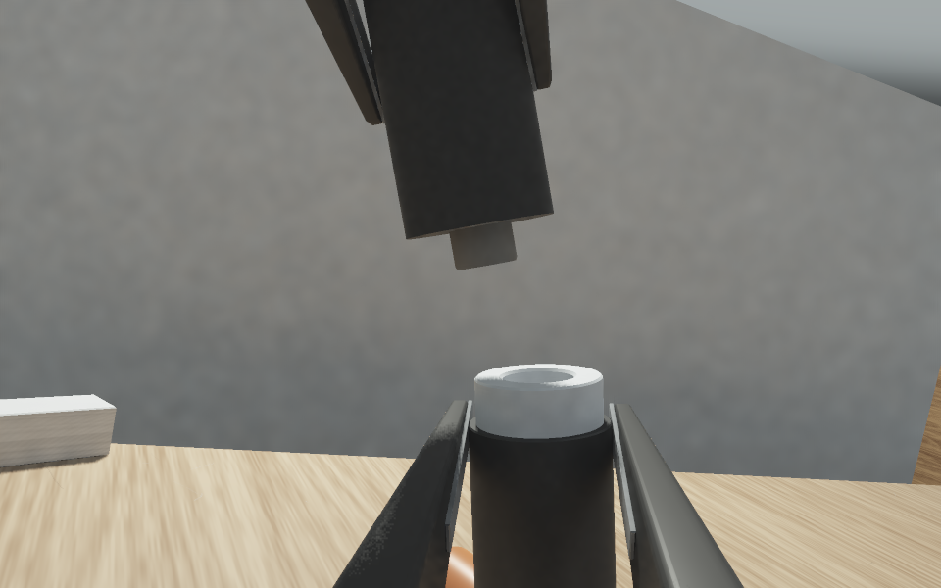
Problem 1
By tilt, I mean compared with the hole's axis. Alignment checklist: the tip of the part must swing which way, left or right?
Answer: left
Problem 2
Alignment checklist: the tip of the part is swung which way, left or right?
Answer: right
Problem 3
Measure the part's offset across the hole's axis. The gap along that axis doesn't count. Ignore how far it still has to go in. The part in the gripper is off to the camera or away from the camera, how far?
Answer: Away from the camera, 10.9 mm.
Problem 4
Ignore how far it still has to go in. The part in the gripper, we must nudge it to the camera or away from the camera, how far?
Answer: To the camera, 10.9 mm.
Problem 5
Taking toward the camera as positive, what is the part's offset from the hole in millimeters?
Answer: -10.9 mm
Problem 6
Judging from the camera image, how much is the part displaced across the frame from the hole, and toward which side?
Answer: 9.3 mm toward the left
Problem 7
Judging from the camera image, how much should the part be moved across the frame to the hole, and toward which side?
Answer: 9.3 mm toward the right
